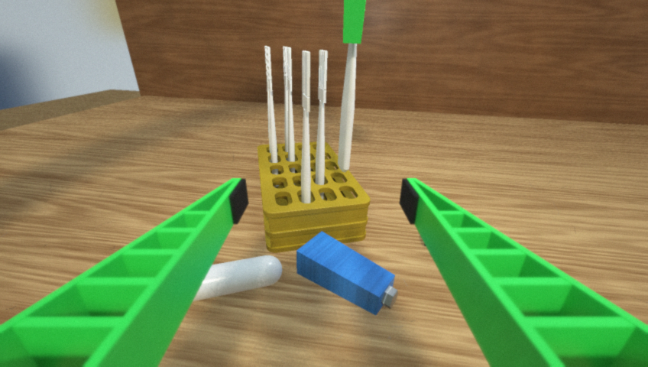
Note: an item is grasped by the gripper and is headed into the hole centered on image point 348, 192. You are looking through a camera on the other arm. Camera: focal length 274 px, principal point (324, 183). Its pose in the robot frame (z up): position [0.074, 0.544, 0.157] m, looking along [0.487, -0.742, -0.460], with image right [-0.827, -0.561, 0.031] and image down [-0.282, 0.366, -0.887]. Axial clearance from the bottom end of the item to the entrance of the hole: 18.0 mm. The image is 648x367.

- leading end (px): (343, 169)
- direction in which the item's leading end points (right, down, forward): [-0.04, 0.88, 0.48]
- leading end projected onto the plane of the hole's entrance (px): (341, 187)

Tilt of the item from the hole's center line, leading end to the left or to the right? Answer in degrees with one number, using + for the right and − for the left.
-0.4

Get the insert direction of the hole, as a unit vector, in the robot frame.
[0.00, 0.00, -1.00]

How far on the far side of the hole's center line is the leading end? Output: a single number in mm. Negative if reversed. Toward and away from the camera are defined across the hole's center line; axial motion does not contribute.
6.6

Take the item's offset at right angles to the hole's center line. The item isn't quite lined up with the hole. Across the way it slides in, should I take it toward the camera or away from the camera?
toward

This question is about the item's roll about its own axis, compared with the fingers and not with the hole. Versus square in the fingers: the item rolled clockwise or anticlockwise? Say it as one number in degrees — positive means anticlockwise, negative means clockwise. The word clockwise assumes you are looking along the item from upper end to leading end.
26.3

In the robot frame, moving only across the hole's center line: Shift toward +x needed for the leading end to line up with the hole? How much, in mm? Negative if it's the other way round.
-8.4

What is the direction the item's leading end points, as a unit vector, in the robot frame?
[0.02, -0.01, -1.00]
